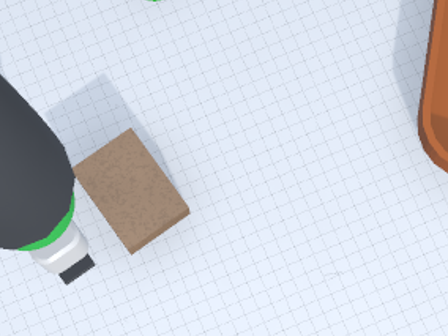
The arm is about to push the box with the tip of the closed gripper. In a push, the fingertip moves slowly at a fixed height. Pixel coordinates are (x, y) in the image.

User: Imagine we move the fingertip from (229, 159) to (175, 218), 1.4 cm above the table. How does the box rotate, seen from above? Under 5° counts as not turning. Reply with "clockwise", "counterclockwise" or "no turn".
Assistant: clockwise
